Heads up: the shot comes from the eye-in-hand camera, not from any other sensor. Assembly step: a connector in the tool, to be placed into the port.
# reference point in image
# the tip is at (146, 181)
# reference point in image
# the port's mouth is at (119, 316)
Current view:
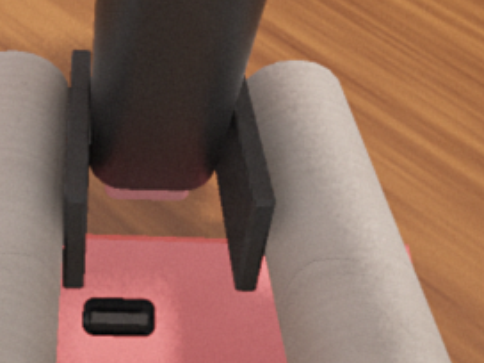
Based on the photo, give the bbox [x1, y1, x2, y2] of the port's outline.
[81, 296, 156, 337]
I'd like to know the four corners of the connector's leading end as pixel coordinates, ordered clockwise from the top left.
(104, 161), (187, 163), (190, 201), (104, 199)
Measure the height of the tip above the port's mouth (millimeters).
34.6 mm
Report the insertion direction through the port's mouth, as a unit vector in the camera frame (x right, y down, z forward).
[-0.05, 0.59, 0.81]
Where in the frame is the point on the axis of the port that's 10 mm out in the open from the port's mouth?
(121, 295)
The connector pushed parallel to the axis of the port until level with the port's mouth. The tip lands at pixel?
(133, 276)
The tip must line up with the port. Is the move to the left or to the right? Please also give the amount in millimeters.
Left, 1.5 mm
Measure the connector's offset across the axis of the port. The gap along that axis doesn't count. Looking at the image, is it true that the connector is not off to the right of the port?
No
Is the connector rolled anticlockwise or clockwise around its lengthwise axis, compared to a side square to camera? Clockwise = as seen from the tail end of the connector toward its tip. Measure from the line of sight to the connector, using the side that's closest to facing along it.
Anticlockwise
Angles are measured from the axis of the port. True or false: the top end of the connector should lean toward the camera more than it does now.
True
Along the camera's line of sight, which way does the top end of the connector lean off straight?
Away from the camera
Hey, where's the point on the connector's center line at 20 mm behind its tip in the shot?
(161, 94)
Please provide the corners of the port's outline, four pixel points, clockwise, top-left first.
(83, 296), (155, 298), (156, 337), (81, 335)
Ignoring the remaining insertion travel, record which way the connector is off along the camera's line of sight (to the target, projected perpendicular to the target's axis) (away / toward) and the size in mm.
Away, 6.8 mm
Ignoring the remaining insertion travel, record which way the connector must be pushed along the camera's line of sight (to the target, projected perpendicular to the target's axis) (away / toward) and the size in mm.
Toward, 6.8 mm
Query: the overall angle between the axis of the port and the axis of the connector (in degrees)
2.1 deg
